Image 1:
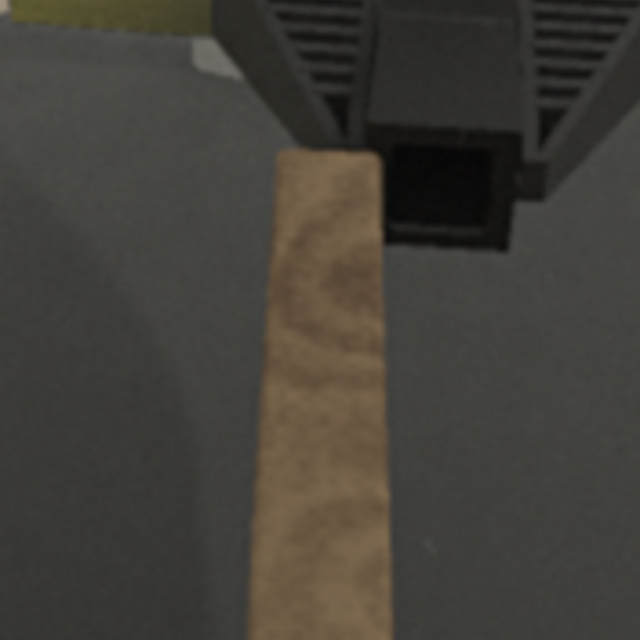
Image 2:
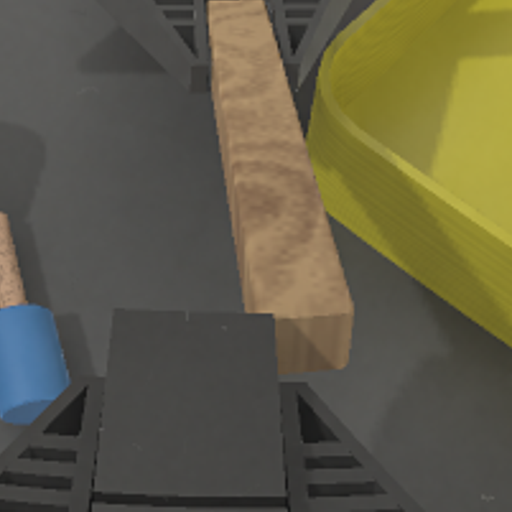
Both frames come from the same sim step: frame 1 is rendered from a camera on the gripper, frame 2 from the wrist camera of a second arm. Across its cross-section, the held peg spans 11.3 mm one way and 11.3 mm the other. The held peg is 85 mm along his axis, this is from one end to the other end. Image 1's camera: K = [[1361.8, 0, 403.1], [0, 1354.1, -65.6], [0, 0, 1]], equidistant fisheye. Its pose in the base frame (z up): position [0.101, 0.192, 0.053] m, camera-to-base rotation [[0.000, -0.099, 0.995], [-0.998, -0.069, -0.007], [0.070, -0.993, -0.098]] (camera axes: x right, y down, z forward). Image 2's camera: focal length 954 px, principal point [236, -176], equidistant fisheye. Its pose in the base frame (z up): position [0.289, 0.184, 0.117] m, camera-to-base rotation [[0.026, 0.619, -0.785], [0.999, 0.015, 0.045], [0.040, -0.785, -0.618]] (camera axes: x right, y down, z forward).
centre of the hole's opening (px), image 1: [440, 189]
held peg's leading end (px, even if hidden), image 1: [326, 186]
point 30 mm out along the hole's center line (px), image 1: [433, 370]
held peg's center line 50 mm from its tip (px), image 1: [319, 551]
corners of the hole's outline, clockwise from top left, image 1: [391, 144], [495, 151], [487, 232], [386, 226]
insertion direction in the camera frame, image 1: [0.04, -0.43, 0.90]
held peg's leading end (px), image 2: [304, 345]
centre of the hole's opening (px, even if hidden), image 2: [192, 360]
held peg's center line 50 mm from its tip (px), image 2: [255, 121]
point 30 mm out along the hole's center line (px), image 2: [196, 196]
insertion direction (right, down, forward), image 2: [0.02, 0.31, -0.95]
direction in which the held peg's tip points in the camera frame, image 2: [0.10, 0.26, -0.96]
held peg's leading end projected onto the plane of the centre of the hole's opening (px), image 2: [305, 357]
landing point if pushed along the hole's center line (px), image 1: [327, 176]

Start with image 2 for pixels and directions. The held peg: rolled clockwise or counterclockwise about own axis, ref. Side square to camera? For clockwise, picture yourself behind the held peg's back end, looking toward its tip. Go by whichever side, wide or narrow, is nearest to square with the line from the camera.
counterclockwise

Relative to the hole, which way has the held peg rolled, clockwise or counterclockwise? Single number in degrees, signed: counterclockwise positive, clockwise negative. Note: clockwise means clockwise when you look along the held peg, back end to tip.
-2

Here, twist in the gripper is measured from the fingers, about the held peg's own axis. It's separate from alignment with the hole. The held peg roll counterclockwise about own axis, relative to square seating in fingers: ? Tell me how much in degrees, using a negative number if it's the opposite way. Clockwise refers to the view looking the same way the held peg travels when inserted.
-2

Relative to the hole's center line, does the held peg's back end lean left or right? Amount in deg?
left, 5°

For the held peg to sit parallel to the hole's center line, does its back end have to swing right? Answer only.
yes

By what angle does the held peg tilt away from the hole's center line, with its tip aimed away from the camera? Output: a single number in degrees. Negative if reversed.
-3

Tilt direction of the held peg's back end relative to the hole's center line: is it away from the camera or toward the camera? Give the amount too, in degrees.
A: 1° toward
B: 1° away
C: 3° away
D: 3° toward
C

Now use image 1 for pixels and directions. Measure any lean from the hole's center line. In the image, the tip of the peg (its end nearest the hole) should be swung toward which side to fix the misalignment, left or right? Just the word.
right

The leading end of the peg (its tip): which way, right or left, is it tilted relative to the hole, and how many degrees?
Left, 5°
